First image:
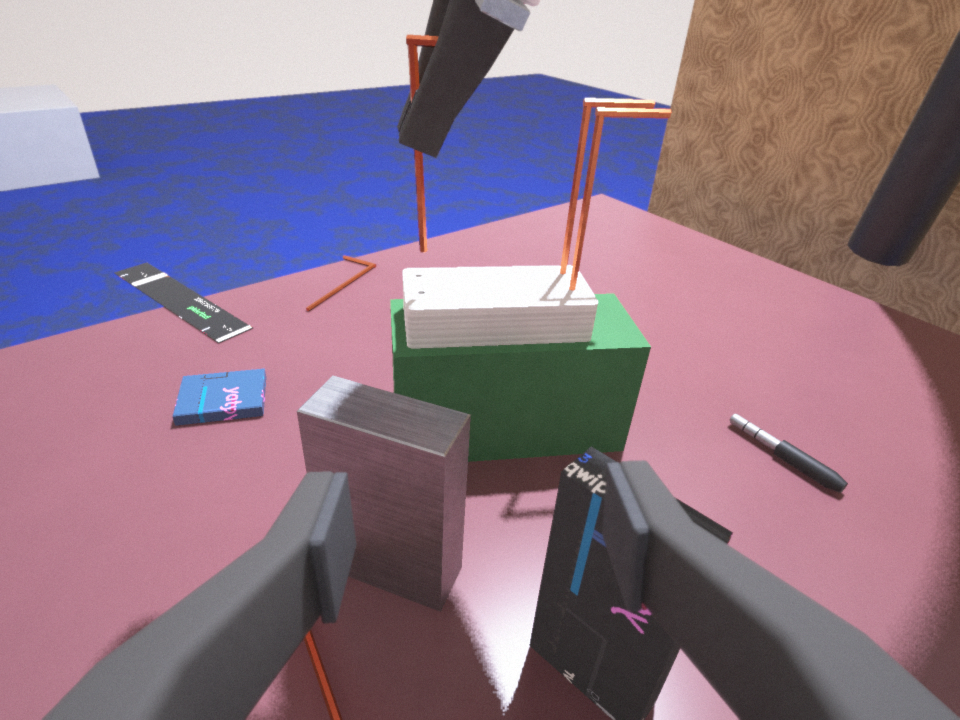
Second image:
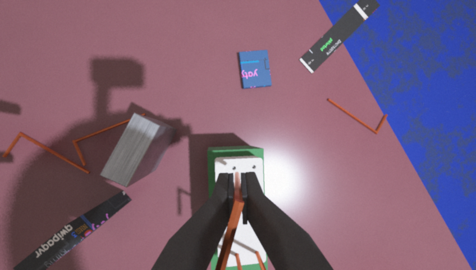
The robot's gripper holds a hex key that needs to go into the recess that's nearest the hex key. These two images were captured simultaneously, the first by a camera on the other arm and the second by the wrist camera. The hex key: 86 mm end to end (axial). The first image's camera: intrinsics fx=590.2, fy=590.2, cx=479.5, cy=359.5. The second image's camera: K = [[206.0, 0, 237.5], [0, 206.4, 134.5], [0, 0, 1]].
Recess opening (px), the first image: (421, 292)
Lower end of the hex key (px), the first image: (423, 251)
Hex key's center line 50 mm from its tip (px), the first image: (417, 138)
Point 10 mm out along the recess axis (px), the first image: (421, 272)
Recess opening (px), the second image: (233, 168)
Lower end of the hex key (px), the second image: (237, 173)
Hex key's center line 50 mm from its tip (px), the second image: (237, 186)
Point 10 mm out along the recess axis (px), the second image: (235, 170)
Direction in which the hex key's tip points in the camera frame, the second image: [-0.01, 0.06, 1.00]
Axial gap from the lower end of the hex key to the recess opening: 20.7 mm
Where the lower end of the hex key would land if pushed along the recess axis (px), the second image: (234, 169)
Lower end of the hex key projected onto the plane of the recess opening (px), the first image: (423, 292)

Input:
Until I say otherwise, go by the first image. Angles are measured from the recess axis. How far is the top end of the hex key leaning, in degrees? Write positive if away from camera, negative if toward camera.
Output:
-7°

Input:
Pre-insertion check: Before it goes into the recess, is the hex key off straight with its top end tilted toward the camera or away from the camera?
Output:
Its top end is tilted 7° toward the camera.

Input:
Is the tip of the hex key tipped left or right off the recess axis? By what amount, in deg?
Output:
Right, 3°

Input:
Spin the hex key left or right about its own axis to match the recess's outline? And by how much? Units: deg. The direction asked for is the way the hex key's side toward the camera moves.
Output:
Can't tell exactly from this view: somewhere between 18° left and 37° right. A closer look or another angle would help.

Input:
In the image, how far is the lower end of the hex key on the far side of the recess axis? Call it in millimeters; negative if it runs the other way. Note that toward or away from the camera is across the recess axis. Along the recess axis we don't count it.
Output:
0.1

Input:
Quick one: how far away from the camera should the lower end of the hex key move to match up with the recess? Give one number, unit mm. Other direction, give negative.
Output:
-0.1

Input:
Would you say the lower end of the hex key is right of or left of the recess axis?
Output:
Right

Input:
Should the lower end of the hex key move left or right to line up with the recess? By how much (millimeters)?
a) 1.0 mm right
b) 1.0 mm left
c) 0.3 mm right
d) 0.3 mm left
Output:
b
